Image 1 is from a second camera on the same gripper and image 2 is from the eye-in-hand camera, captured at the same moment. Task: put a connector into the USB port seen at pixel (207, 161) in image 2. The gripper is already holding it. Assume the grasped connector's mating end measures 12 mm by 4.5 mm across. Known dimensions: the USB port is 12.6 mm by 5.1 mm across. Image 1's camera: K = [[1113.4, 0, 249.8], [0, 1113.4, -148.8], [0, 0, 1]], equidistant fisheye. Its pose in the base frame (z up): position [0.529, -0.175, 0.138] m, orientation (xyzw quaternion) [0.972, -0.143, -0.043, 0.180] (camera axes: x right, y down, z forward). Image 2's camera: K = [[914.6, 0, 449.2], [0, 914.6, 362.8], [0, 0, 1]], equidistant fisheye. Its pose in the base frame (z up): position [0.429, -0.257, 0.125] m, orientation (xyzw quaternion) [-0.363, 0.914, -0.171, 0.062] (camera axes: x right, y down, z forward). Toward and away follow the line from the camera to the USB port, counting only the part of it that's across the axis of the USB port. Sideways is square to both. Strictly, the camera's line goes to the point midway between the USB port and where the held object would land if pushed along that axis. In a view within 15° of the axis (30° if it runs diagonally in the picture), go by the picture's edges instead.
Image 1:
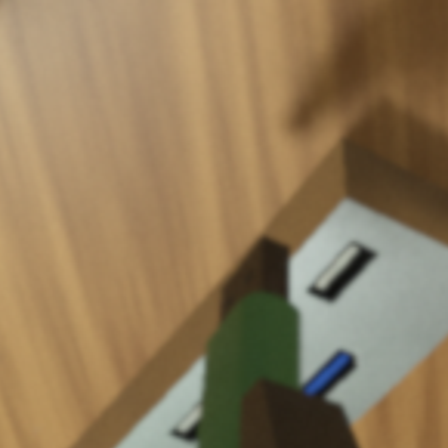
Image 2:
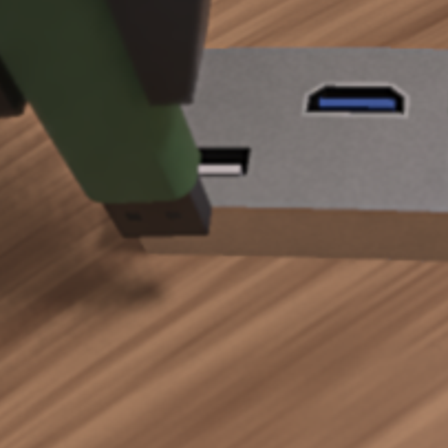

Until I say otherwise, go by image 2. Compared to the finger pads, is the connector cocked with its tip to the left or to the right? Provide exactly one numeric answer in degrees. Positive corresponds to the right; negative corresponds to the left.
0
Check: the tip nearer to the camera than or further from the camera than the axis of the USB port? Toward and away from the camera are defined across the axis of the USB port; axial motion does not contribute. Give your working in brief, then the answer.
Image 2: tip at (167, 222), USB port at (207, 161)
Image 1: tip at (255, 267), USB port at (341, 273)
Let g be the gap along the axis, d the offset away from image 2's camera, and s the offset to the right in image 2
s ≈ -8.6 mm
In image 2 it looks -5.4 mm out along the axis: 0.59 g + 0.8 d + 0.04 s = -5.4
In image 1 it looks -11.7 mm across the axis (right is positive): 0.99 d - 0.11 s = -11.7
Solving: g = 8.8 mm, d = -12.8 mm
Final answer: nearer
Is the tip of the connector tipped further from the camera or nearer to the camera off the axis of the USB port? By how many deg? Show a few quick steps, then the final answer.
Tip at (167, 222)
30 mm back along its center line: (96, 82)
If it were straight, that would be at (96, 82)
The difference has a component of 0.0 px further from the camera
At about 6.75 px/mm, that's 0.0 / 6.75 = 0.0 mm
Its rear end leans asin(0.0 / 30) = 0° that way
Final answer: 0°
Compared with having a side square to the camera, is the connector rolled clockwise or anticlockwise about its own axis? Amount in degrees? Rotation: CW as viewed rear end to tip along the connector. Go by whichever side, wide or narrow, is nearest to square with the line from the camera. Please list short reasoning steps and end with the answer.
Across its tip, its midline runs from (124, 224) to (211, 221)
Square to the camera, that would run from (127, 244) to (207, 201)
So it's rolled about 31° clockwise
Final answer: clockwise, 31°
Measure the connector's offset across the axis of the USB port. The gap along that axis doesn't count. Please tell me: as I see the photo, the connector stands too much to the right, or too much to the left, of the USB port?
Too much to the left
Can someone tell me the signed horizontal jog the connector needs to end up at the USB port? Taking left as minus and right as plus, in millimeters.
+8.6 mm
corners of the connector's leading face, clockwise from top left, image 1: (262, 233), (292, 245), (248, 299), (220, 288)
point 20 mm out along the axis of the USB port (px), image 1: (346, 371)
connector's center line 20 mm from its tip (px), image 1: (251, 374)
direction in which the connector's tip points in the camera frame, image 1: [0.03, -0.36, 0.93]
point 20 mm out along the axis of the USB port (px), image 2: (175, 77)
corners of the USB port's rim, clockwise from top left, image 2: (170, 147), (251, 147), (246, 176), (164, 176)
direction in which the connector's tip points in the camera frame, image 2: [-0.01, 0.36, 0.93]
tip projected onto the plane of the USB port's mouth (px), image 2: (183, 253)
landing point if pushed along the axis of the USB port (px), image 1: (257, 227)
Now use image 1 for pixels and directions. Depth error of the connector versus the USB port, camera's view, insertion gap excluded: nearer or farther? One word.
nearer
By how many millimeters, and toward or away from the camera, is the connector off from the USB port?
9.4 mm toward the camera.
